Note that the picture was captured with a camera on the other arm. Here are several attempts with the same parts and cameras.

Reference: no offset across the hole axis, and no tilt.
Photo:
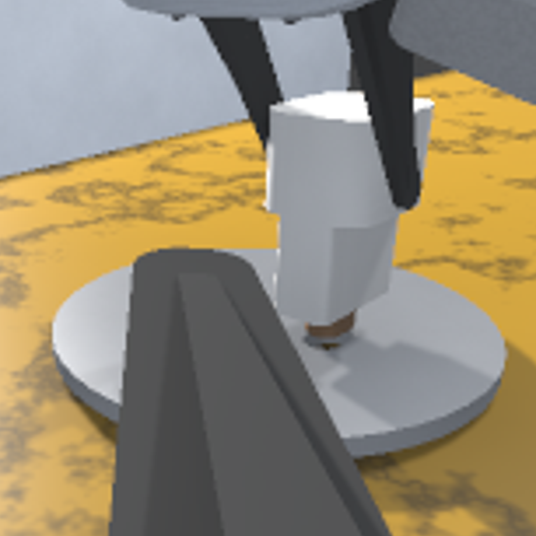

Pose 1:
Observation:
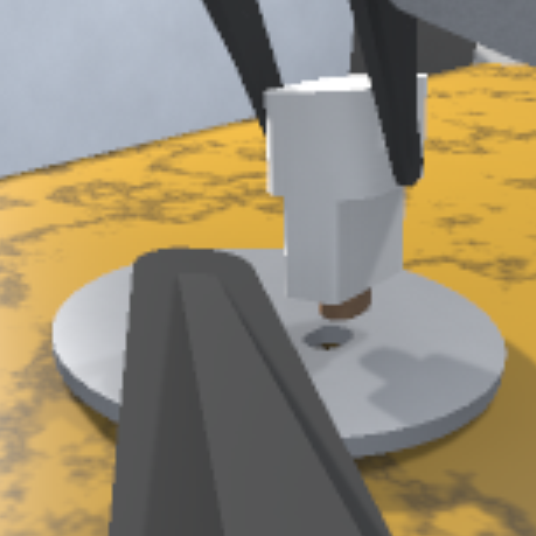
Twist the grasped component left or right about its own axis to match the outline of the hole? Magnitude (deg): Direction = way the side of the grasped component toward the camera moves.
0 deg

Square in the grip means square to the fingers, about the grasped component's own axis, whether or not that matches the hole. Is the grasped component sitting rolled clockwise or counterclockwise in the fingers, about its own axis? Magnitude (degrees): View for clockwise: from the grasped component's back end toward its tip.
0 deg

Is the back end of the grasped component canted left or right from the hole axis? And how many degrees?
5 deg left

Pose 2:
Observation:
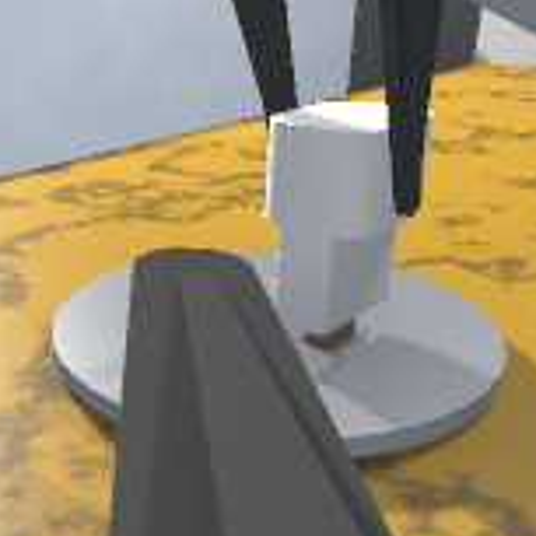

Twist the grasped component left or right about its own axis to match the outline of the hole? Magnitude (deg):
0 deg

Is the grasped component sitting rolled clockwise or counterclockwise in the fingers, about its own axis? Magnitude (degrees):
0 deg

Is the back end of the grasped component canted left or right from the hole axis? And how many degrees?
0 deg

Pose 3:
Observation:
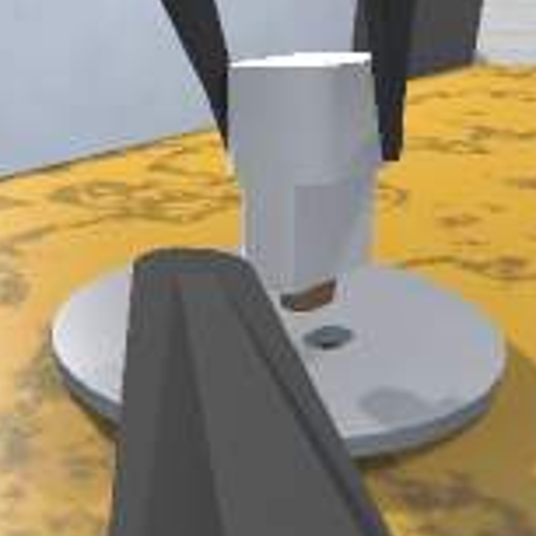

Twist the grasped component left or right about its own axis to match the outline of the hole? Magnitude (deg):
4 deg right

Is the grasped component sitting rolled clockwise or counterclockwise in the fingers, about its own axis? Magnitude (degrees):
20 deg clockwise

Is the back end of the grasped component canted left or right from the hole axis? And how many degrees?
3 deg left

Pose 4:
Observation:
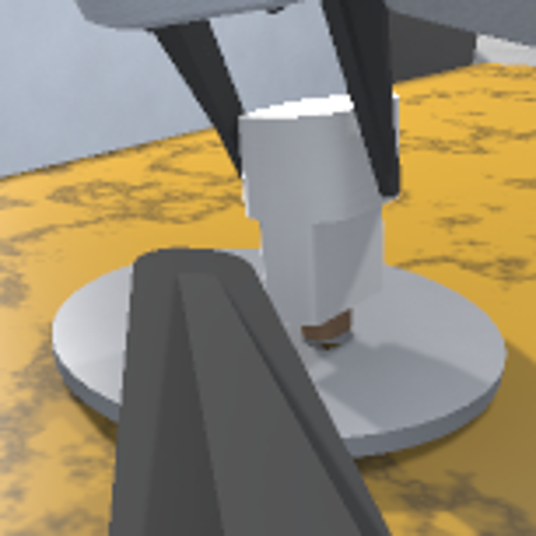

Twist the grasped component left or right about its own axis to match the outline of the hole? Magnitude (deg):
1 deg right

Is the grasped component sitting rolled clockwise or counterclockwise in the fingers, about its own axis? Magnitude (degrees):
10 deg clockwise

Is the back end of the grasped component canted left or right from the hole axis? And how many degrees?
7 deg left

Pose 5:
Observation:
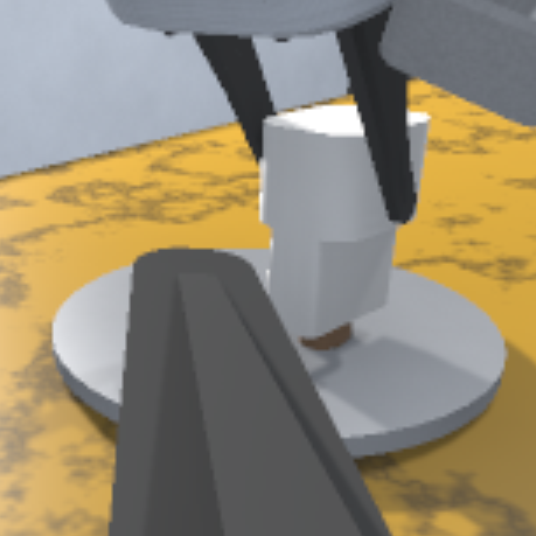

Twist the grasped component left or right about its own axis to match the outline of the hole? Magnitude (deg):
5 deg right

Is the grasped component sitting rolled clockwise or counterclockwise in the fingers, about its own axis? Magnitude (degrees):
5 deg clockwise

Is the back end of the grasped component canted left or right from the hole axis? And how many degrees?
0 deg

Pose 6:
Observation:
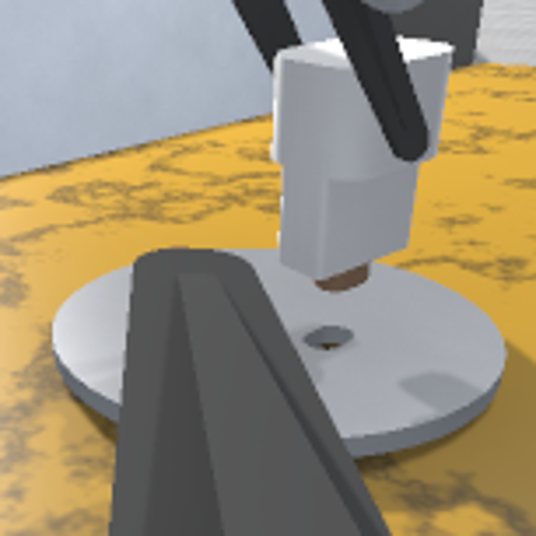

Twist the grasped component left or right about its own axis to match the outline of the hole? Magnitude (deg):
12 deg right

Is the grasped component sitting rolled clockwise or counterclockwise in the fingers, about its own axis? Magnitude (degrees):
10 deg counterclockwise

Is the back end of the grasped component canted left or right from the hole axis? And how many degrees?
0 deg

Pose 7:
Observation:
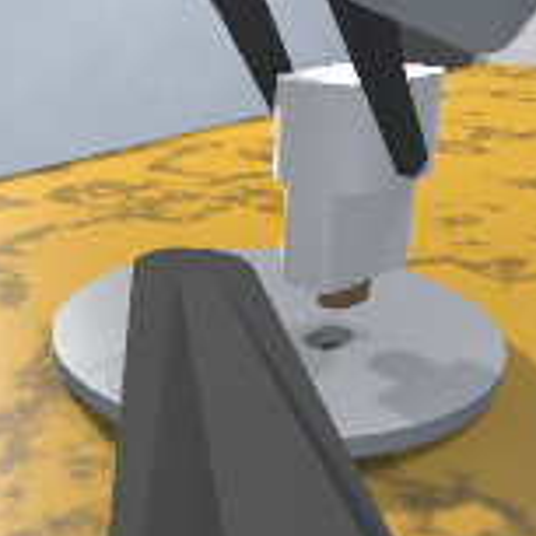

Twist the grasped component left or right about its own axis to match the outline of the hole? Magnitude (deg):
9 deg right

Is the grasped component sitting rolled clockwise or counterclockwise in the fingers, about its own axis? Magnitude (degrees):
0 deg

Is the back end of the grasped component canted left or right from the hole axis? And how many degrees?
2 deg left
